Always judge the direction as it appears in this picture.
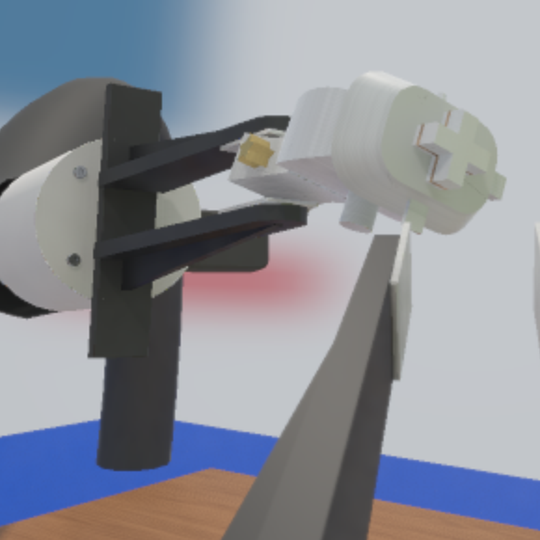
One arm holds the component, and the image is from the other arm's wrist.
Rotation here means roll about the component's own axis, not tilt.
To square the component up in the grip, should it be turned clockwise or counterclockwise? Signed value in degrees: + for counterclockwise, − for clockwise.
16
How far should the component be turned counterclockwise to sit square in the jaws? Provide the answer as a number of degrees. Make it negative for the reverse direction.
16
